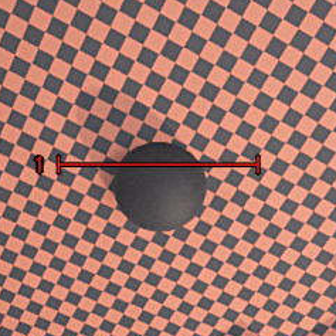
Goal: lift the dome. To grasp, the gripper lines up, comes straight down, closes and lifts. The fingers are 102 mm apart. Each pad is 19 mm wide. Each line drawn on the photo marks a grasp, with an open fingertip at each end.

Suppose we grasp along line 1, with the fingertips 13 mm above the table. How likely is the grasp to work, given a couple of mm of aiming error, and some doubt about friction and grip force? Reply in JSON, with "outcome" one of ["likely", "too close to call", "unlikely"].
{"outcome": "unlikely"}
